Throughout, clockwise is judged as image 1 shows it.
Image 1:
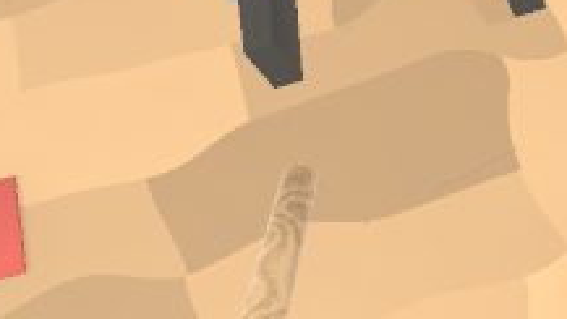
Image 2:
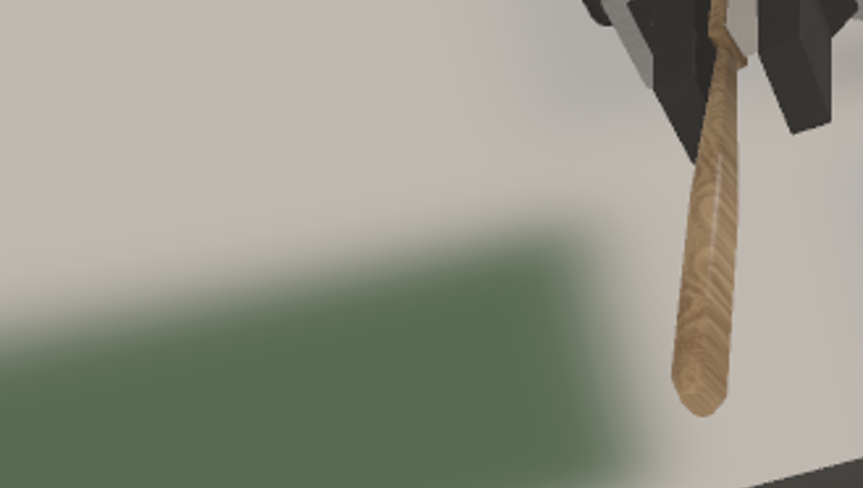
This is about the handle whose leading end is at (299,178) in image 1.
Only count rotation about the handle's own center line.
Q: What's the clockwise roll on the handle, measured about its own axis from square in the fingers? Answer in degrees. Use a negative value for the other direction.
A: 8
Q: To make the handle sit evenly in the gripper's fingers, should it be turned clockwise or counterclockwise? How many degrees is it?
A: counterclockwise, 8 deg
